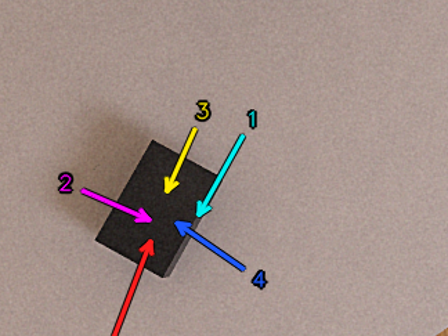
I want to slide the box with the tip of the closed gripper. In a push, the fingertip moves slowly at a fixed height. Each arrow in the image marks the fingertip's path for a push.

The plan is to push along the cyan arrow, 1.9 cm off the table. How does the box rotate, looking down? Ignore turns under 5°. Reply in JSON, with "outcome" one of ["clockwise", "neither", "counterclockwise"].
{"outcome": "clockwise"}
